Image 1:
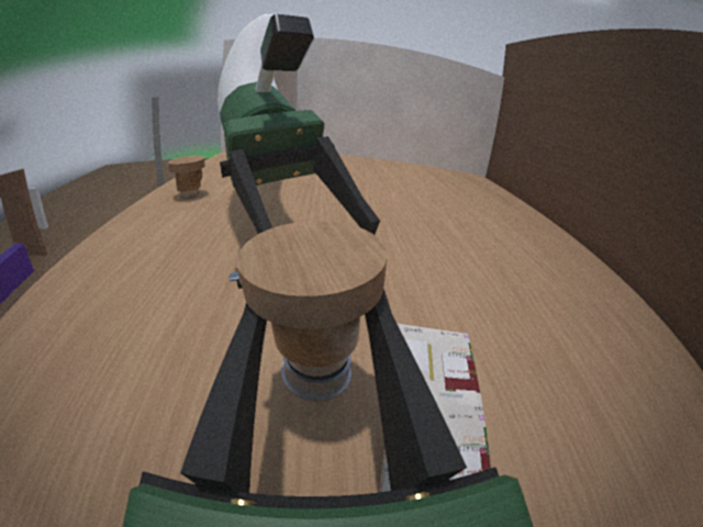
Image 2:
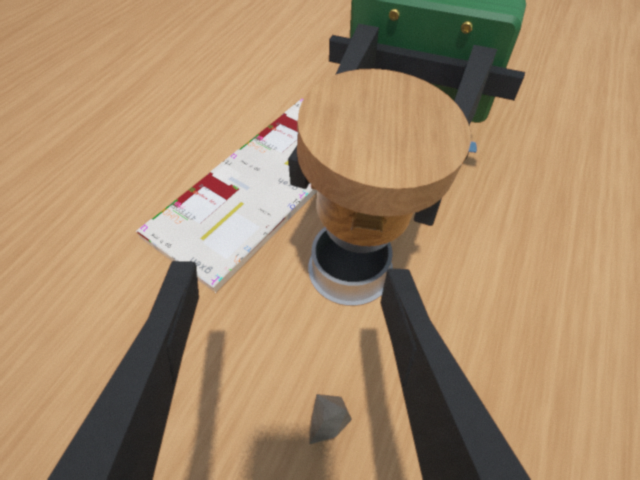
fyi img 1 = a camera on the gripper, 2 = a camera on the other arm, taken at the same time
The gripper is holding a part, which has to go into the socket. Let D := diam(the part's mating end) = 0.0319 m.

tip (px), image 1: (317, 352)
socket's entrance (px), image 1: (317, 355)
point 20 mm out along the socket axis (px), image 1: (319, 330)
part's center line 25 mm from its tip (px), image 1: (315, 316)
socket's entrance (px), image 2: (351, 250)
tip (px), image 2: (359, 224)
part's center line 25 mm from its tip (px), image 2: (367, 188)
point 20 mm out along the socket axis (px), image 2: (354, 223)
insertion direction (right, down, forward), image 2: [0.01, 0.59, 0.81]
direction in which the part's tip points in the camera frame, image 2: [-0.06, 0.55, 0.83]
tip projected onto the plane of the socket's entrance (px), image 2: (357, 239)
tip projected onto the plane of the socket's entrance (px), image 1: (316, 365)
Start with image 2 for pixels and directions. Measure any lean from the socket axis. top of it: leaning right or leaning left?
right
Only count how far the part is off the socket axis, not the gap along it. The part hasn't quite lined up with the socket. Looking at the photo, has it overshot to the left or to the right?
It has overshot to the right.
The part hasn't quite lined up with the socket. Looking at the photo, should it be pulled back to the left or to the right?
It should be pulled back to the left.
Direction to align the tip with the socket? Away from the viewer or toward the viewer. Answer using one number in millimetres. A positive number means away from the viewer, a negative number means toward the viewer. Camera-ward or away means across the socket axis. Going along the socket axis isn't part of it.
-7
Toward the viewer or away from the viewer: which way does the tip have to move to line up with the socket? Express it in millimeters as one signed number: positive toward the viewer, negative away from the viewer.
7
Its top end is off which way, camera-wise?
Toward the camera.
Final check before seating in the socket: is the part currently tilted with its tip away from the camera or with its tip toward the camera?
It is tilted with its tip 2° away from the camera.
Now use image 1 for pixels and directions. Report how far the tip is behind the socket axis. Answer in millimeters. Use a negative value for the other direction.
-7
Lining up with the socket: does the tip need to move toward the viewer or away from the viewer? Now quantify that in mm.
7 mm away
